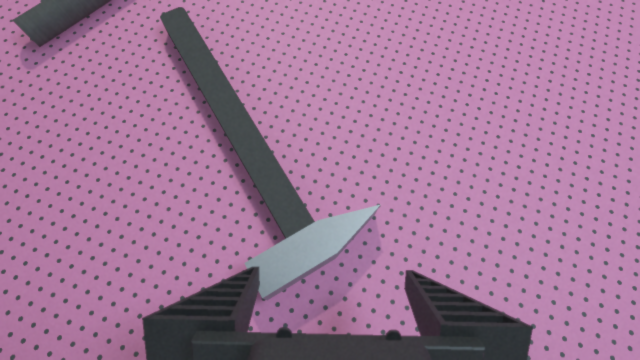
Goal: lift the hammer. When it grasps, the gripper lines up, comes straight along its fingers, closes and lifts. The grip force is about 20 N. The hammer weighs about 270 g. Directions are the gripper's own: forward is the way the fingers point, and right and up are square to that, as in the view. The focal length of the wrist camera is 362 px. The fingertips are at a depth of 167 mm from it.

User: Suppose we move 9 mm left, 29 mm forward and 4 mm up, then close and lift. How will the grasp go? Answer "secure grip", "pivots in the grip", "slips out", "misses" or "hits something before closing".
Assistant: misses

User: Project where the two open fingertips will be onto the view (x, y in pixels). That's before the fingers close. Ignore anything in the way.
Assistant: [250, 242] and [375, 245]

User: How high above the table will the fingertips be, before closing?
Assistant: 29 mm

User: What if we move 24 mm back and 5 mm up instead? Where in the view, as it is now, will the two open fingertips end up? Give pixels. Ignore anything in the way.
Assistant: [249, 294] and [419, 298]

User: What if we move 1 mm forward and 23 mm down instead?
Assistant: [260, 318] and [400, 321]

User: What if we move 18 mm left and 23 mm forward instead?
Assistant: [231, 253] and [359, 256]
